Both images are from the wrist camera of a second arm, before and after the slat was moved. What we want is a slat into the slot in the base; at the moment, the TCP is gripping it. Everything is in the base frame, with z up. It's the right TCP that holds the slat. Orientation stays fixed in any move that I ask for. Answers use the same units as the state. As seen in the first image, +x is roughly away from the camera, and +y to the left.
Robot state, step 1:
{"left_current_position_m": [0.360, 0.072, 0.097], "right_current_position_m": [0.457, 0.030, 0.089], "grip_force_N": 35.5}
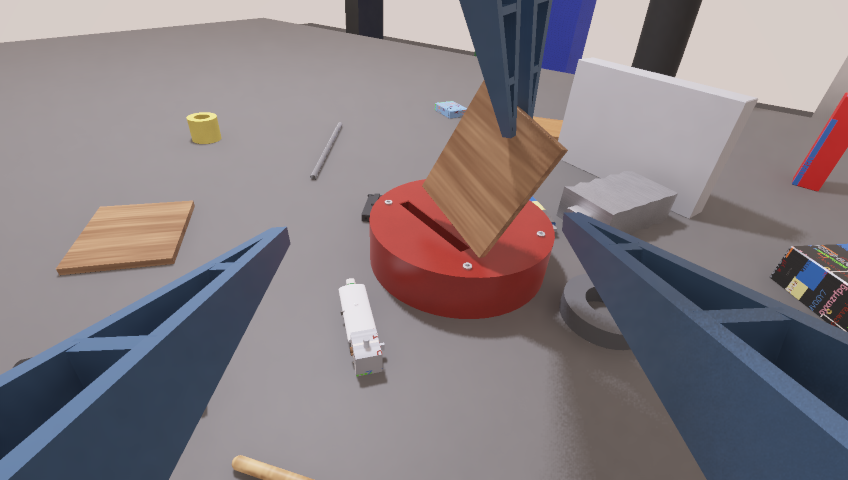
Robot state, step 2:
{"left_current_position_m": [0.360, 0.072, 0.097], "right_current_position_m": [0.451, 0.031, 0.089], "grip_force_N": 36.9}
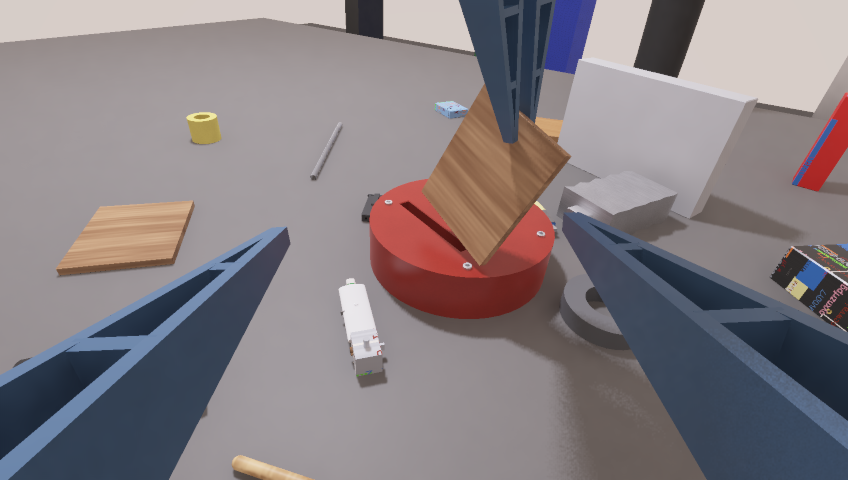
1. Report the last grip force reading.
36.9 N
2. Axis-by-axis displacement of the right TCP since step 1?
[-0.006, 0.001, 0.000]
